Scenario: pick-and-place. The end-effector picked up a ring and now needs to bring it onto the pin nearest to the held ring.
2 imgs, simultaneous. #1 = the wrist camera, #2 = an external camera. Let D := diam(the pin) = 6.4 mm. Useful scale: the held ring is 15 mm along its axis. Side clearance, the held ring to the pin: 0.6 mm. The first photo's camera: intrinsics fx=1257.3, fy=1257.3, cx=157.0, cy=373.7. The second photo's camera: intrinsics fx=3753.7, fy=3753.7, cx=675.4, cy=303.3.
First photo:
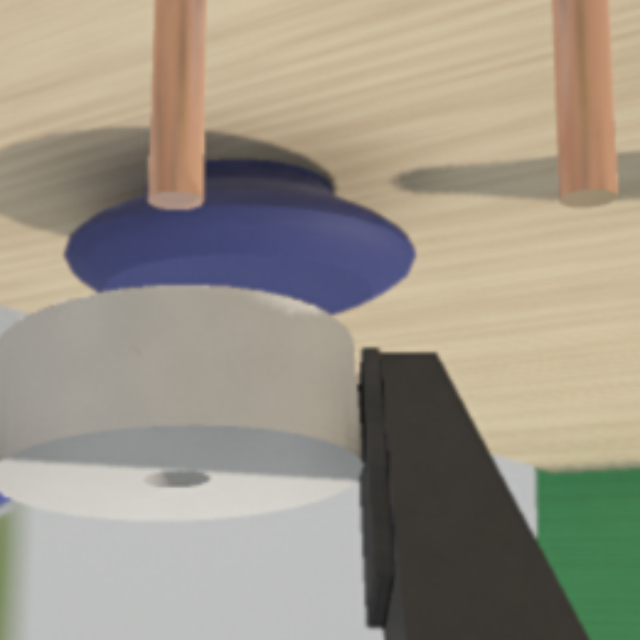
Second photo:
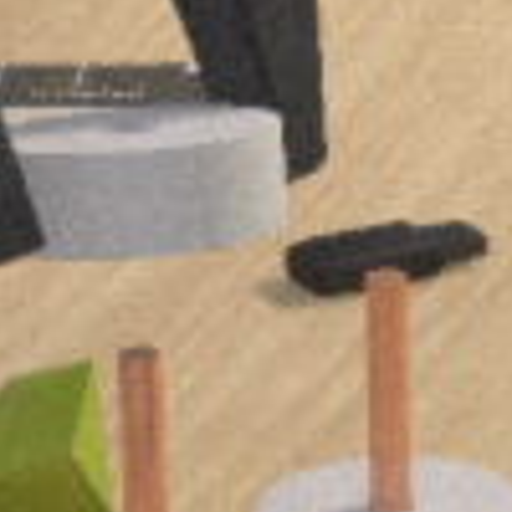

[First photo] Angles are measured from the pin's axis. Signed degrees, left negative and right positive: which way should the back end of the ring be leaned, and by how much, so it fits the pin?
-3°
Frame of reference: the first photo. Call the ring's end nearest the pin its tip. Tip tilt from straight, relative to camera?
8° away from the camera.
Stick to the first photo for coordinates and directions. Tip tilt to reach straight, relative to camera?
8° toward the camera.
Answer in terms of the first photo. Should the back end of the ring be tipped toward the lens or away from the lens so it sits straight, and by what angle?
Away from the lens, 8°
